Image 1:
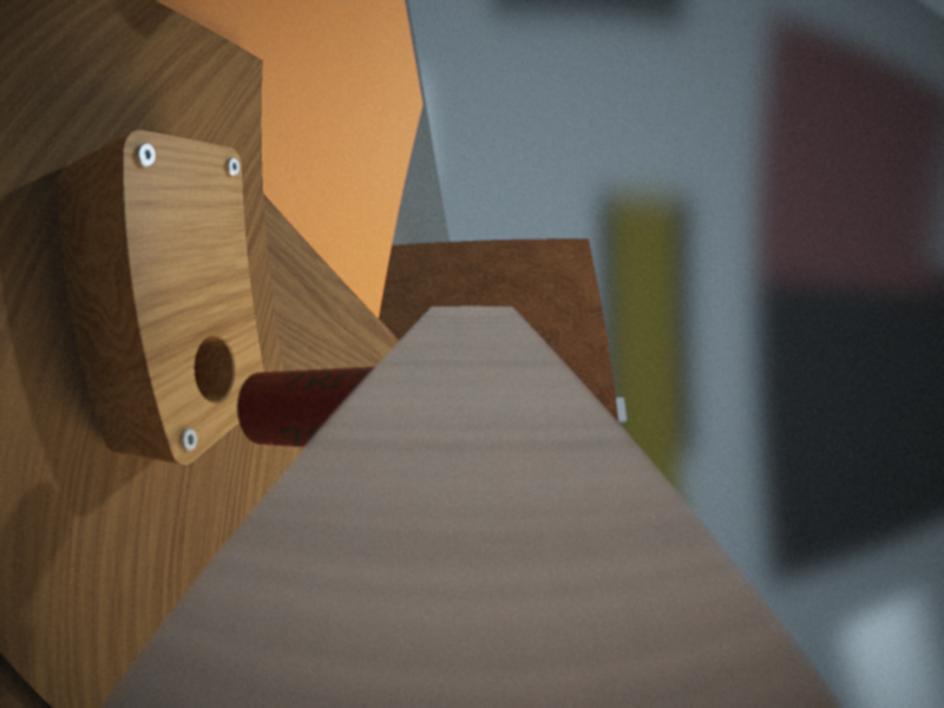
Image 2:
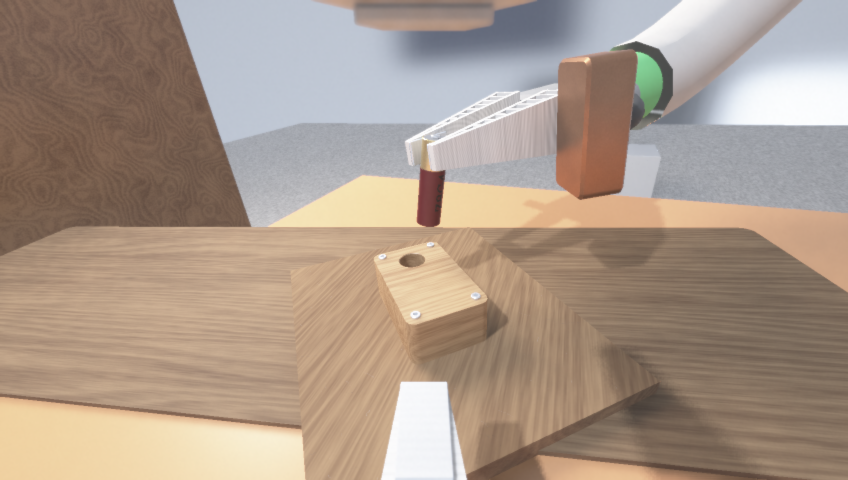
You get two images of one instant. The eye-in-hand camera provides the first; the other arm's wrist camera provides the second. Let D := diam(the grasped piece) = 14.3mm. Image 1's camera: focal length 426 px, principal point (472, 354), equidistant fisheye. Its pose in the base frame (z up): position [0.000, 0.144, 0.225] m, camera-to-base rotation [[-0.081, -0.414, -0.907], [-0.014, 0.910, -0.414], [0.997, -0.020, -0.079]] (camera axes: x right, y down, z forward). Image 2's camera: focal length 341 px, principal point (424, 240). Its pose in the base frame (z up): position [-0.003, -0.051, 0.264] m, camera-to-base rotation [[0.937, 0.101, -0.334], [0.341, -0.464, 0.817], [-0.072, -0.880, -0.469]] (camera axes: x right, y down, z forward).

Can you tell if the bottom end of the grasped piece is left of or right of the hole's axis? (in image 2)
Right
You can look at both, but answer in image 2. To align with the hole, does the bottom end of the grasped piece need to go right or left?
Left
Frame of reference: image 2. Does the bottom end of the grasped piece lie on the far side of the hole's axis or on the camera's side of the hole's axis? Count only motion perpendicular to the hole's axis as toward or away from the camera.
Far side
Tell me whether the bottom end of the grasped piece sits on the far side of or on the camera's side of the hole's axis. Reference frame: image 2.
Far side
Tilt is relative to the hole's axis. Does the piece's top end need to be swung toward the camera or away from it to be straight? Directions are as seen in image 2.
The top end needs to be swung away from the camera.
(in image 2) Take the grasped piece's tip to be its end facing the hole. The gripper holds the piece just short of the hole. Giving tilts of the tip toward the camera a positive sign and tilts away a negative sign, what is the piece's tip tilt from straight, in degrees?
-2°
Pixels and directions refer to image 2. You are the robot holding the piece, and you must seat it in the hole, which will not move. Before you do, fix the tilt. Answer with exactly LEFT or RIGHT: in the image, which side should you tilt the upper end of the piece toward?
LEFT
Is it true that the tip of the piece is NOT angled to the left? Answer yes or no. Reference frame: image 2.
no
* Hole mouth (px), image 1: (215, 369)
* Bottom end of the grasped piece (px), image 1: (259, 408)
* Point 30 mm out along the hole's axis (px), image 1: (323, 368)
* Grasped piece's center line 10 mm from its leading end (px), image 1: (299, 408)
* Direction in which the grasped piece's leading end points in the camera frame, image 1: [-0.97, 0.06, 0.22]
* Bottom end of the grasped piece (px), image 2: (428, 222)
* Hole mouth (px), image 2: (412, 259)
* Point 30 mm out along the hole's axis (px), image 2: (407, 214)
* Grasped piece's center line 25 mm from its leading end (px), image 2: (431, 182)
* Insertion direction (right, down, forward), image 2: [0.07, 0.88, 0.47]
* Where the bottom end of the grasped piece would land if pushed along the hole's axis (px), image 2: (430, 251)
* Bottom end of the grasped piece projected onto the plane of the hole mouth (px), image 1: (185, 405)
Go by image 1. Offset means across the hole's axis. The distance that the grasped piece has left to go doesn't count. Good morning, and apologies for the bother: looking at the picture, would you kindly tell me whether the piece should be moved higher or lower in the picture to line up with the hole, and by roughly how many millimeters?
Higher, by 8.4 mm
